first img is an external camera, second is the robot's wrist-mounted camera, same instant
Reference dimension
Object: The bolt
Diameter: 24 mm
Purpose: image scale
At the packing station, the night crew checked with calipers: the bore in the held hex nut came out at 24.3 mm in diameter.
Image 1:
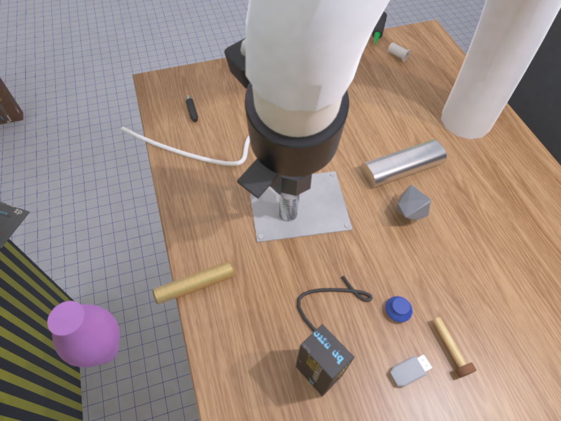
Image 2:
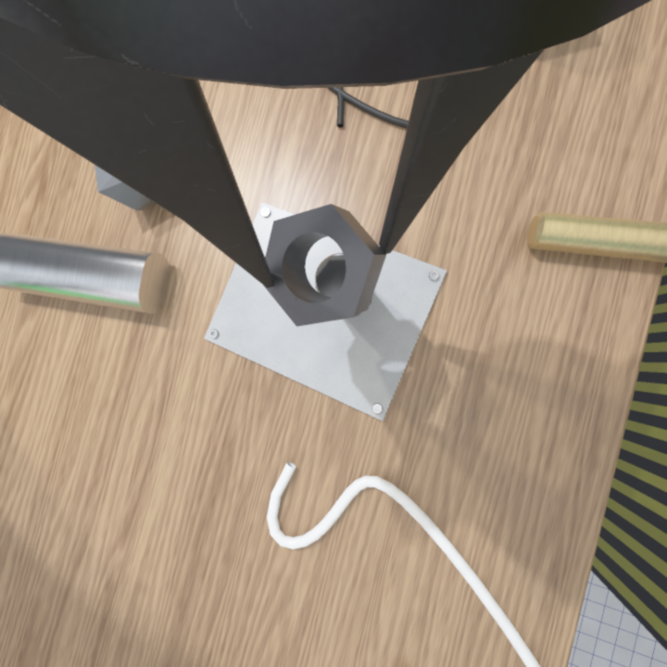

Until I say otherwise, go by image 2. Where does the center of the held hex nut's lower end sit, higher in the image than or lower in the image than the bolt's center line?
higher

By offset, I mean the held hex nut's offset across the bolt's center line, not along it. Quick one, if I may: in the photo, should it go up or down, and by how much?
Down, 1.4 mm

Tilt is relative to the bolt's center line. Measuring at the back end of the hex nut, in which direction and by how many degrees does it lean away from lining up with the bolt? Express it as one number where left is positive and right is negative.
+11.1°

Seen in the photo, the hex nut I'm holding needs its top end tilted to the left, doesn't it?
No

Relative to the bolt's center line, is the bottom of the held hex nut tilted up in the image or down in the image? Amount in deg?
up, 15.0°

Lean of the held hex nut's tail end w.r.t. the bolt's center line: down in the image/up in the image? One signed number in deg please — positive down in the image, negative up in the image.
15.0

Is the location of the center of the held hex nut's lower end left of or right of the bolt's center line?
left

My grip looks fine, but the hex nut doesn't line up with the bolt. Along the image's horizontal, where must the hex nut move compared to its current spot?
To the right of it.
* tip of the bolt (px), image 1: (289, 191)
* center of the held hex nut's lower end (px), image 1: (291, 184)
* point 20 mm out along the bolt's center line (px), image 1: (290, 180)
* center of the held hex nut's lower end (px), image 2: (332, 267)
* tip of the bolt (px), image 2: (340, 278)
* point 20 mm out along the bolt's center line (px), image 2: (332, 266)
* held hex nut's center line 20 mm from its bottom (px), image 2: (313, 268)
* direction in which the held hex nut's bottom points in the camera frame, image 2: [0.34, -0.20, 0.92]
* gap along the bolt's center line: 1.38 cm
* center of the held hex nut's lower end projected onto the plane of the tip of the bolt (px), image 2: (337, 275)
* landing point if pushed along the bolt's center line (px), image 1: (291, 191)
